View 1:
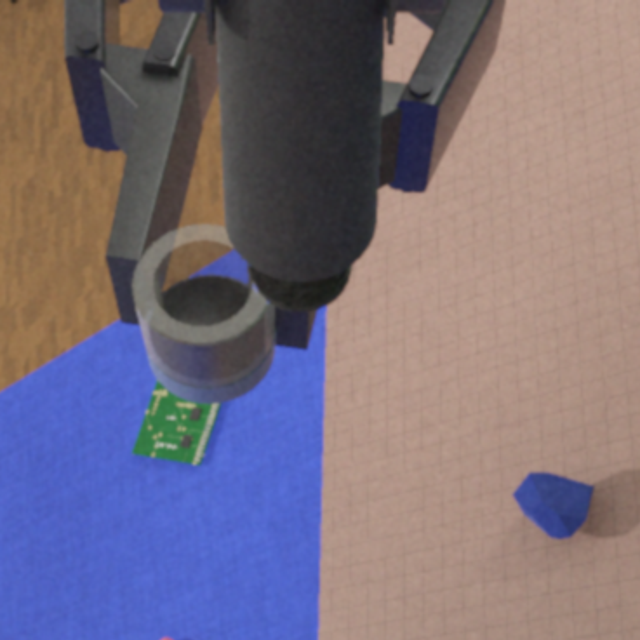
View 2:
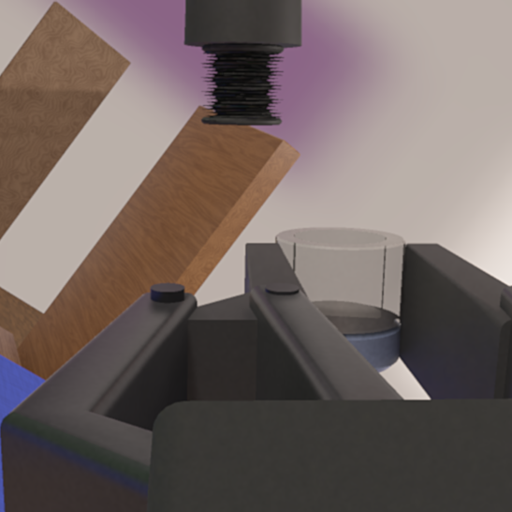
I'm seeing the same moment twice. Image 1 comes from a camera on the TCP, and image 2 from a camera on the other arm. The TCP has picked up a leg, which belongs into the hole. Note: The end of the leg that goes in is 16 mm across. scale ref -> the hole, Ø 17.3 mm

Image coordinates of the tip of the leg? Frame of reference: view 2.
(241, 124)
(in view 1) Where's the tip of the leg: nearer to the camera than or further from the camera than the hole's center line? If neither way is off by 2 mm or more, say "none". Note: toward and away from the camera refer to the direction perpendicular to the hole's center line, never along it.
Nearer
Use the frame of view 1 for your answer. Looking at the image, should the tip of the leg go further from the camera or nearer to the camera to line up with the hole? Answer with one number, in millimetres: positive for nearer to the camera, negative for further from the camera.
-12
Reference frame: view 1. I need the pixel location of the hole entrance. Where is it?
(202, 282)
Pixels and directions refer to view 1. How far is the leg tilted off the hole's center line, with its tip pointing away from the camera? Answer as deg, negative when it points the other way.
0
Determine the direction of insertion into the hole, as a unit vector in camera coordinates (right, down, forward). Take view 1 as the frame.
[0.00, 0.39, 0.92]
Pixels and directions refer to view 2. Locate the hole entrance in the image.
(340, 236)
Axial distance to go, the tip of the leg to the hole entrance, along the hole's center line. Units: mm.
20 mm
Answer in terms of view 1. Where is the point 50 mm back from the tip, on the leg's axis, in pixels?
(300, 39)
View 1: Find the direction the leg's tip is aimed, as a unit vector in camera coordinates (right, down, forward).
[0.00, 0.39, 0.92]
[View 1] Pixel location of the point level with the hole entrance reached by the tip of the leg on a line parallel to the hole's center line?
(300, 335)
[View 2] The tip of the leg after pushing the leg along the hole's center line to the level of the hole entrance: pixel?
(239, 230)
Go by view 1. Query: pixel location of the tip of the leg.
(300, 270)
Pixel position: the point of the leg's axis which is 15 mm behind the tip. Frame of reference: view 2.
(242, 42)
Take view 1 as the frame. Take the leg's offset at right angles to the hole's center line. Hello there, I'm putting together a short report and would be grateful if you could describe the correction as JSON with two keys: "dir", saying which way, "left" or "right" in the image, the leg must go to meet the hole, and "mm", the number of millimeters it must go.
{"dir": "left", "mm": 16}
